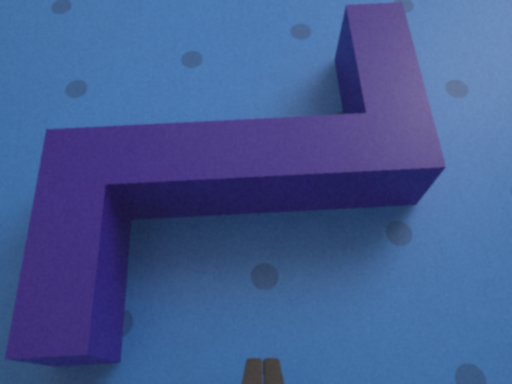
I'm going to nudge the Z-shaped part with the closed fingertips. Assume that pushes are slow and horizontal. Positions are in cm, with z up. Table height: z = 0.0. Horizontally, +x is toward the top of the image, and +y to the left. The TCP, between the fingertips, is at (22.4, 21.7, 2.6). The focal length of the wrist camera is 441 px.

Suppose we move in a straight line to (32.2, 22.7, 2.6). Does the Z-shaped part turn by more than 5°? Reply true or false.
false

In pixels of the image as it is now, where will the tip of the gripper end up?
(233, 86)

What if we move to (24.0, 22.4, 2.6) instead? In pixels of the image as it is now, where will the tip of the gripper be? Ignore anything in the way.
(239, 318)
